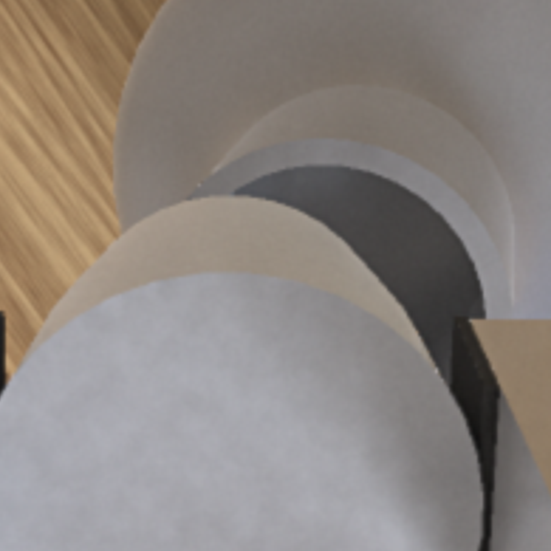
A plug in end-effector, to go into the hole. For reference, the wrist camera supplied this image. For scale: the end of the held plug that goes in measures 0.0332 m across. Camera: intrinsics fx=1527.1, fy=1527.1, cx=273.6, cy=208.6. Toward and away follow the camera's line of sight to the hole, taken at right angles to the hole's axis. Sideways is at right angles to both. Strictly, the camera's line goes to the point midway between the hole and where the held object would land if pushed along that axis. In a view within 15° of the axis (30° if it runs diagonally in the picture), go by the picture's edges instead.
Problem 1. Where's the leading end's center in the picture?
(229, 350)
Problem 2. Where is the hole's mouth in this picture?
(326, 320)
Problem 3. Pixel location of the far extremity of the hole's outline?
(262, 451)
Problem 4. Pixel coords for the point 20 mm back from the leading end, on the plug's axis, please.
(228, 438)
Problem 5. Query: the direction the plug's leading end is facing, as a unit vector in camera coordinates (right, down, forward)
[-0.02, -0.25, 0.97]
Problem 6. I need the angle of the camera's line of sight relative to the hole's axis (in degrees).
19
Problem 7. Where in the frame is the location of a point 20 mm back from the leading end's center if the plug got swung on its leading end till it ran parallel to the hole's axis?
(182, 434)
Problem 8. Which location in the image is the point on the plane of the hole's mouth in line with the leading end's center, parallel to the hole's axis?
(273, 272)
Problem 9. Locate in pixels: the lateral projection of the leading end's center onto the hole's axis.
(291, 405)
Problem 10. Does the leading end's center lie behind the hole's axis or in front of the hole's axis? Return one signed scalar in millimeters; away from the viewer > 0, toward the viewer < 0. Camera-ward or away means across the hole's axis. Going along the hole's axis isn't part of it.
-2.2
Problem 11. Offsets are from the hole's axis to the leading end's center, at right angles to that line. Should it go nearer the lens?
No
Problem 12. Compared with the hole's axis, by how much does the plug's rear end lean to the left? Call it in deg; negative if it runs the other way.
-10
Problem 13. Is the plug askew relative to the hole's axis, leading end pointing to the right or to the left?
Left
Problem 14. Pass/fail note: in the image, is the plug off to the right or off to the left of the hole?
Off to the left
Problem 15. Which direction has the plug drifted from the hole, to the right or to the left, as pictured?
It has drifted to the left.
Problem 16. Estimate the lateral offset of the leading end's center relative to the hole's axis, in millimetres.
7.5
